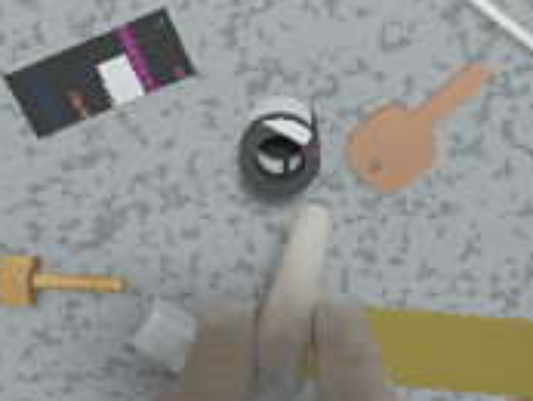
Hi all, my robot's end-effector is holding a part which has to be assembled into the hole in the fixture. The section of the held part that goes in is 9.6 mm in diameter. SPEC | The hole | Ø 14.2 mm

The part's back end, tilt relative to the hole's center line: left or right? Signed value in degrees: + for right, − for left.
-6.2
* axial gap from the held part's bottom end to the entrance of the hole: 7.7 mm
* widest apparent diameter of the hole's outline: 50 px
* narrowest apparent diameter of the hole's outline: 47 px
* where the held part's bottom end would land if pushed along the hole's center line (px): (317, 190)
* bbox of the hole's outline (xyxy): [254, 135, 304, 182]

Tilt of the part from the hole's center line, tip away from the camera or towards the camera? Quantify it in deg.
7.8° away
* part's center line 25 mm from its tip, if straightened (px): (321, 244)

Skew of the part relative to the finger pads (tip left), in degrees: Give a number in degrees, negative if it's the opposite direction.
-6.9

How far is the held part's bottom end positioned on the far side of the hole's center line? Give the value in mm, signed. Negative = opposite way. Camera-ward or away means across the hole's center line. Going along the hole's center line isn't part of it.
9.9

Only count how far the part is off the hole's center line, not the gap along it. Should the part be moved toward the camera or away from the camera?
toward the camera
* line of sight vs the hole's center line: 21.7°
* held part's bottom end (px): (318, 201)
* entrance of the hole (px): (279, 159)
